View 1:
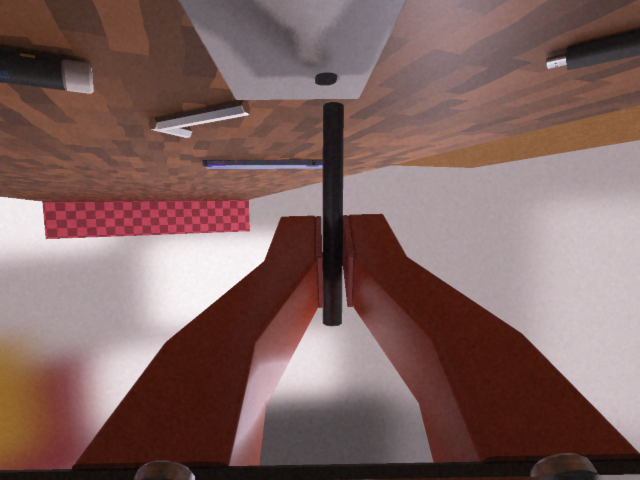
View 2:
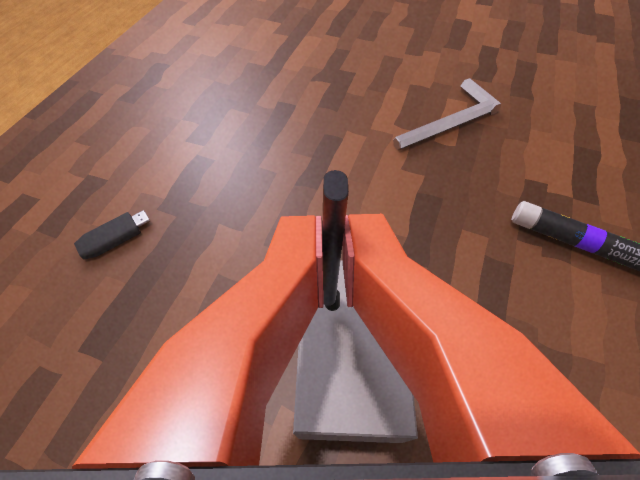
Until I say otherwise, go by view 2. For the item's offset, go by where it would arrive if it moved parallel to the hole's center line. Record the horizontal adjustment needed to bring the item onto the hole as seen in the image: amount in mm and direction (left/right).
1.6 mm right
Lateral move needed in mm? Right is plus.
1.6 mm
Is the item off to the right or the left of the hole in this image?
The left
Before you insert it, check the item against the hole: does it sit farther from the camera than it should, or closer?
Closer
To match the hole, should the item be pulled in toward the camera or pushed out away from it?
Pushed out
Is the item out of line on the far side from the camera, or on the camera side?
On the camera side, 1.3 mm.
